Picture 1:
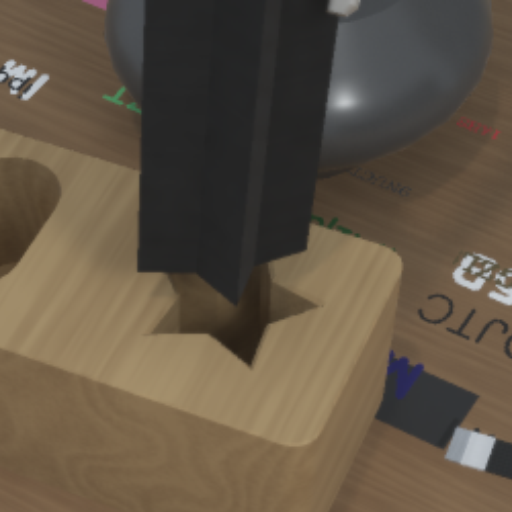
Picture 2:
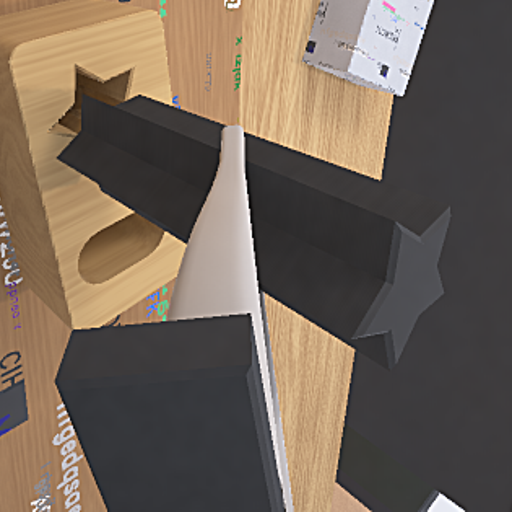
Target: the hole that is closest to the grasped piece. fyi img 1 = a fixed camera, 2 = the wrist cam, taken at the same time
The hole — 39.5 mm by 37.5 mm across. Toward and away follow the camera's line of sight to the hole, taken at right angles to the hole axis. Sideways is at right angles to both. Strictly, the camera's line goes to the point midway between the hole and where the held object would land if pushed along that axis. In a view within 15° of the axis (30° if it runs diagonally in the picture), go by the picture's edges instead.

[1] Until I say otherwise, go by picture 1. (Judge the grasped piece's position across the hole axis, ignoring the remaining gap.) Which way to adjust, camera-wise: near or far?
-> Near.
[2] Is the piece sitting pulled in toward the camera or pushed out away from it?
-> Pushed out away from the camera, 7 mm.
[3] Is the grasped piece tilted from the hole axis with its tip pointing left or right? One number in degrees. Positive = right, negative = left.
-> -2.2
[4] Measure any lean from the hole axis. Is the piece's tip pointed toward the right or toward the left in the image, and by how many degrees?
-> Toward the left, 2.2°
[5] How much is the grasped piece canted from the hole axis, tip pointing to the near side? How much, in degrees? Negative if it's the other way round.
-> 0.8
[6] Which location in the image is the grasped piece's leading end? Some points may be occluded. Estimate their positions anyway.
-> x=215, y=245
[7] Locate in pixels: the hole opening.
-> x=229, y=296
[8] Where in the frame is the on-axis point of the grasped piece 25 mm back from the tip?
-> x=222, y=162
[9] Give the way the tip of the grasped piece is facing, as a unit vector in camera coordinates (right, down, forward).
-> [-0.01, 0.60, 0.80]
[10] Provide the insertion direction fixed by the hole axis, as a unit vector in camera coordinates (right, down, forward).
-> [0.02, 0.59, 0.81]
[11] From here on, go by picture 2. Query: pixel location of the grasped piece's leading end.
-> x=105, y=137
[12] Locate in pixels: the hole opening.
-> x=100, y=112
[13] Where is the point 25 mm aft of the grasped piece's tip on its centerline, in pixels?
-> x=143, y=156
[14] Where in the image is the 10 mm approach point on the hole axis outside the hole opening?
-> x=115, y=118
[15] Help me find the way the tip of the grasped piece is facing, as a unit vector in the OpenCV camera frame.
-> [-0.68, -0.23, 0.69]
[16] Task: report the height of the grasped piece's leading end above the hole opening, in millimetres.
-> 9
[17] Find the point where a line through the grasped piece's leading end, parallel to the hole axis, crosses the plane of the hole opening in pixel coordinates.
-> x=91, y=130
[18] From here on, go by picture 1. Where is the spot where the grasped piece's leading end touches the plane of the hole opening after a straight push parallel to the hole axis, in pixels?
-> x=215, y=273
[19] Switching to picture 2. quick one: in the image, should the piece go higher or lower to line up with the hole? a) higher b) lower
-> a
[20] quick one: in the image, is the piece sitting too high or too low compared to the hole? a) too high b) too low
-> b
